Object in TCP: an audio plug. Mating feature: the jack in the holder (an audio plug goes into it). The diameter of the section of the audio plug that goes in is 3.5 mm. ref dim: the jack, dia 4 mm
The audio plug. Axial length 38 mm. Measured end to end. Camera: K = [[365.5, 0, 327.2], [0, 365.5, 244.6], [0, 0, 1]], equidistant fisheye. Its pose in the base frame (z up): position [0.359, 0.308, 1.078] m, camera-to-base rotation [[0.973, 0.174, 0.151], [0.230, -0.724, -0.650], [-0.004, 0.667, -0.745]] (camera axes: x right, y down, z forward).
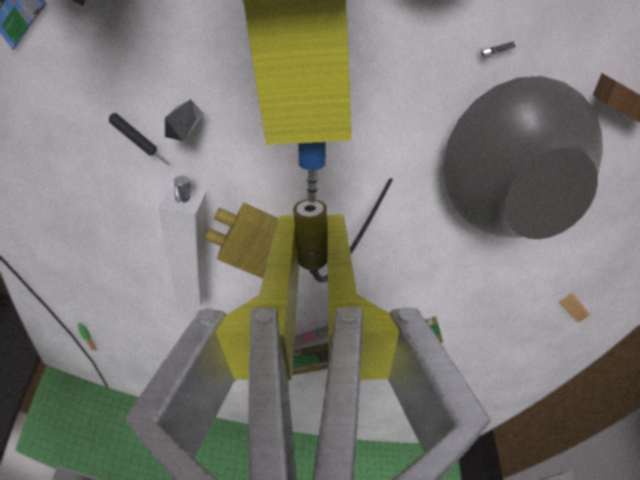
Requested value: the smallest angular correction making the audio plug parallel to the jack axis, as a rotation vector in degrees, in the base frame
[1, 0, 2]

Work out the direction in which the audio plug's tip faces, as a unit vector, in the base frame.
[0.21, -0.98, 0.01]

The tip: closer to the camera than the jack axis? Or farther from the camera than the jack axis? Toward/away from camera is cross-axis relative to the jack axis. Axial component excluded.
Farther

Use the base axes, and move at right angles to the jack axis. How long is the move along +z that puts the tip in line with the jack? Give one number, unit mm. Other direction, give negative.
2.2

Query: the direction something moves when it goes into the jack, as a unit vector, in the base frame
[0.24, -0.97, 0.00]

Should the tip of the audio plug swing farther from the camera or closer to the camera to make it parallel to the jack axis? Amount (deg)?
0°

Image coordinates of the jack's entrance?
[310, 208]

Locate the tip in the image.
[312, 200]

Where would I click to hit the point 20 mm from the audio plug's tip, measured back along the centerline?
[312, 146]

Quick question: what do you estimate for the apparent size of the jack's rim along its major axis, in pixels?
12 px

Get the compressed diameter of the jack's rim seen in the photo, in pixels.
7 px

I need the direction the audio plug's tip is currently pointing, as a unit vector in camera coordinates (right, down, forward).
[-0.02, 0.75, 0.66]

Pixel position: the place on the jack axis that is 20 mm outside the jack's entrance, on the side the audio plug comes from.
[307, 155]

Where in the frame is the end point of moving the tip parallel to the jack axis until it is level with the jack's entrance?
[312, 204]

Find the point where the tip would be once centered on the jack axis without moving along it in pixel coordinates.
[309, 204]
